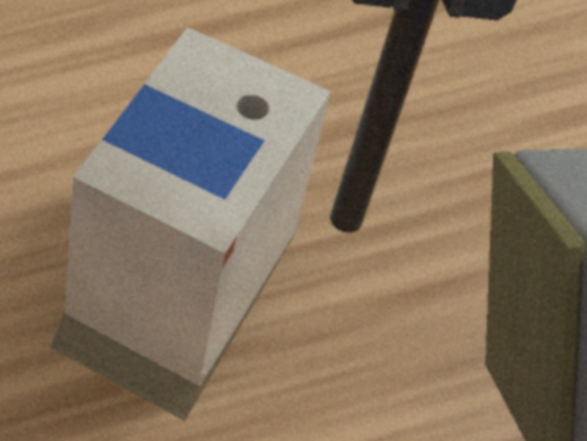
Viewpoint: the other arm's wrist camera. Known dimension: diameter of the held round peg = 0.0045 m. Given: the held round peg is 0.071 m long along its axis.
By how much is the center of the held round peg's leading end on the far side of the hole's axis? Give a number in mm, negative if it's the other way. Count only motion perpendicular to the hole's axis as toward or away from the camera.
-17.4
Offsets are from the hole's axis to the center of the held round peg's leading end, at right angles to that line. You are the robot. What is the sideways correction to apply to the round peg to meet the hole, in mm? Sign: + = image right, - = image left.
-16.2 mm
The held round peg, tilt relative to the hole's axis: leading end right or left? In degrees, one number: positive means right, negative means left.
-1.2
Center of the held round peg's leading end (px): [346, 219]
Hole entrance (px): [252, 107]
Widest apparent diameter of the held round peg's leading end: 34 px
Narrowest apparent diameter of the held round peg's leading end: 26 px
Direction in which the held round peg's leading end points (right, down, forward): [-0.04, 0.65, 0.75]
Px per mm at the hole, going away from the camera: 5.2
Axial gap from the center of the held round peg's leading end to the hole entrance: 2.0 mm
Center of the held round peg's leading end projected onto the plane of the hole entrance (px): [343, 227]
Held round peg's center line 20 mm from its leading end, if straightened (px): [373, 126]
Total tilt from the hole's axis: 1.2°
